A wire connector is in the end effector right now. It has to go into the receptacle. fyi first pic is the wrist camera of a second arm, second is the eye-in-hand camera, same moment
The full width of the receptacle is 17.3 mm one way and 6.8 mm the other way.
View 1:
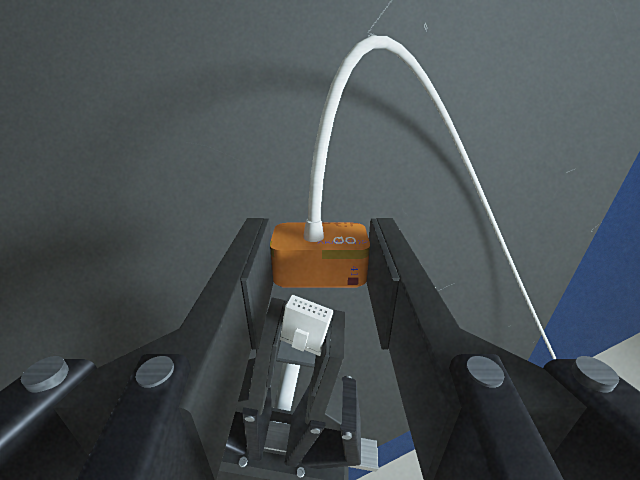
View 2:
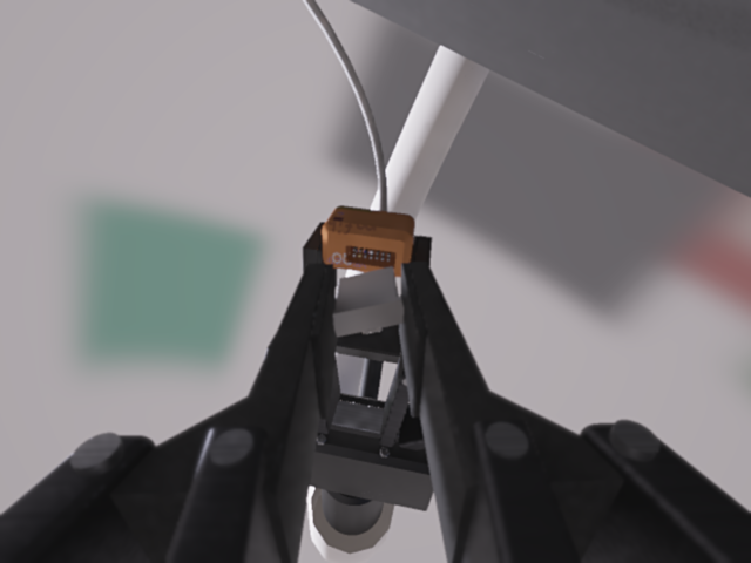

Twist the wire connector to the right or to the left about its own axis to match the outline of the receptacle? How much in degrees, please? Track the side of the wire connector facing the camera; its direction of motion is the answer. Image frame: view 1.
17° right
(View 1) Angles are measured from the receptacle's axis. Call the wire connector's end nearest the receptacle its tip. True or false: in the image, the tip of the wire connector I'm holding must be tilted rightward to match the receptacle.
False
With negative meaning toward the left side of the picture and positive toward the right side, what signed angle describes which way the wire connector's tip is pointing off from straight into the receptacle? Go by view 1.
+10°
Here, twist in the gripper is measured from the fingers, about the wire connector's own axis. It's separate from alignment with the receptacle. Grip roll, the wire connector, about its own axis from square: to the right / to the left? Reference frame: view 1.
Left
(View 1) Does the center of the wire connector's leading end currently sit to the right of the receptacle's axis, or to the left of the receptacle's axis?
Left
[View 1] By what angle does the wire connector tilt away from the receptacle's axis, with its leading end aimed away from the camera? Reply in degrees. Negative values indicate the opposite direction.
-8
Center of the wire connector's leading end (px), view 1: (309, 307)
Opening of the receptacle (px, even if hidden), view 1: (314, 277)
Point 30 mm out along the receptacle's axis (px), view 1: (314, 338)
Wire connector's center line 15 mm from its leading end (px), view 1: (303, 332)
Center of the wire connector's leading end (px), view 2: (367, 281)
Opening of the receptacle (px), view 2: (370, 257)
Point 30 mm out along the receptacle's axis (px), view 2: (350, 313)
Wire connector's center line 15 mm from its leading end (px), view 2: (368, 307)
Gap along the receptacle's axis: 13.9 mm
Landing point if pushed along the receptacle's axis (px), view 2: (375, 258)
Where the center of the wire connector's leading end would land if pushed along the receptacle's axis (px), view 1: (309, 277)
